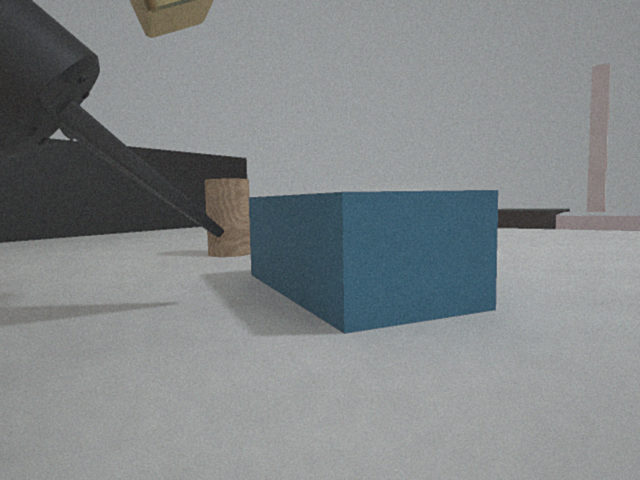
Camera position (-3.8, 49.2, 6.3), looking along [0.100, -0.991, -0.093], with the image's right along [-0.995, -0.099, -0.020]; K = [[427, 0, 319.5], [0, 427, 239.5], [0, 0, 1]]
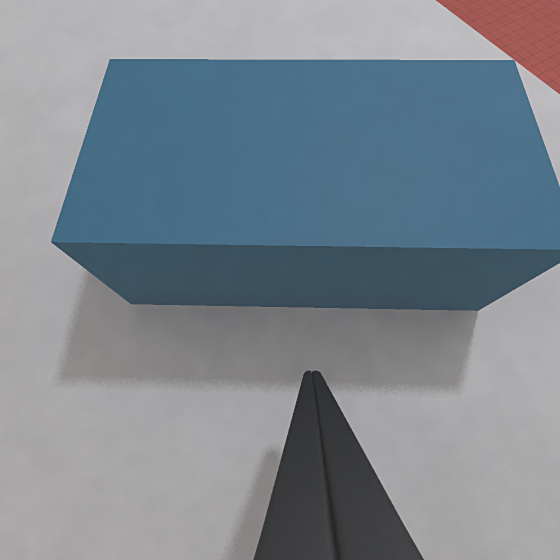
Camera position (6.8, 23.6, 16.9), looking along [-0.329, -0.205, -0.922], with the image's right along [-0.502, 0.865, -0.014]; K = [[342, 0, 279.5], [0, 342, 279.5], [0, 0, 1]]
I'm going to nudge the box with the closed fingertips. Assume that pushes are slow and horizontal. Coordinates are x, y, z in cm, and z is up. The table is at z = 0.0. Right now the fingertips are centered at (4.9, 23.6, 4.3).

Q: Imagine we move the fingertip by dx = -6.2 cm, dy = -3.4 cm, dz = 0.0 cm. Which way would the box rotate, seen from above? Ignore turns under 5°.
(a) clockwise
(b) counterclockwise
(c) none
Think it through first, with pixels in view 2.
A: The push goes from (311, 375) to (310, 209).
In view 2, it goes mostly up.
The center of mass is at (305, 192). Projected to the push's height, it's at (307, 179).
The push's line passes through the center of mass.
Pushing up, through the center of mass, slides it with almost no turn.
Answer: c
